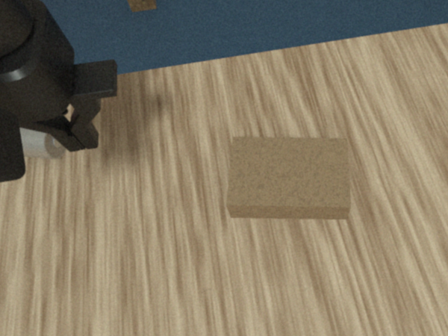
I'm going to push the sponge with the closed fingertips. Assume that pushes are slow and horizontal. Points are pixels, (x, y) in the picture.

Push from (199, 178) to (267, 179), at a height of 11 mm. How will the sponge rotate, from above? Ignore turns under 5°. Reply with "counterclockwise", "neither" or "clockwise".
neither
